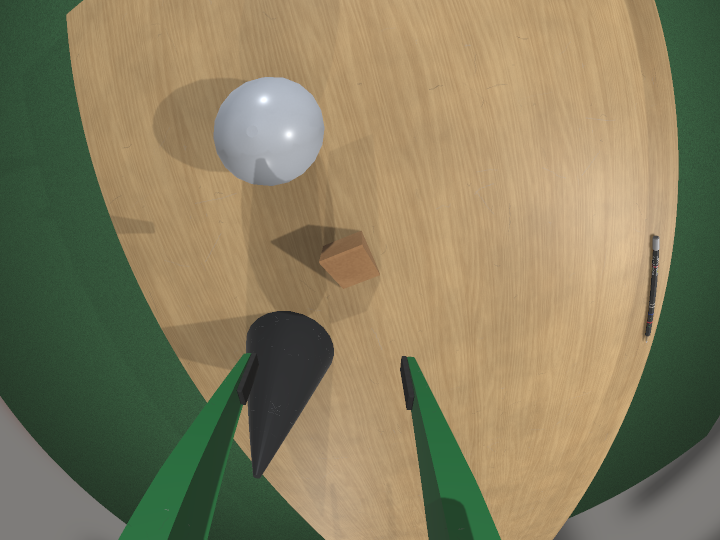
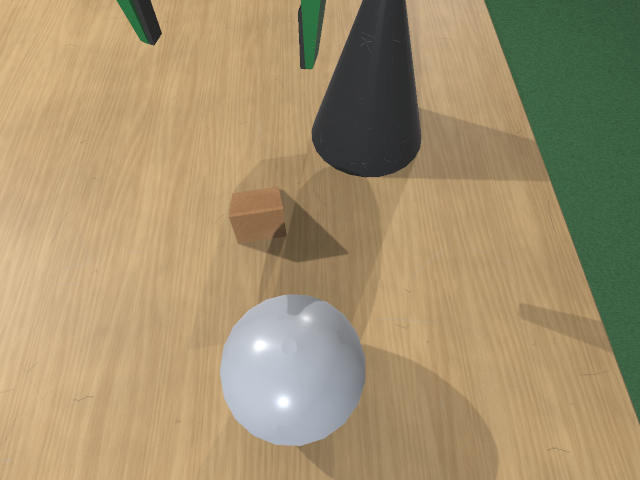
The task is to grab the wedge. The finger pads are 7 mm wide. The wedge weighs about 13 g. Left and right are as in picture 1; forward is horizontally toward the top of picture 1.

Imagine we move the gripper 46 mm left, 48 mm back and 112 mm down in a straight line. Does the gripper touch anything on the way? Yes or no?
No
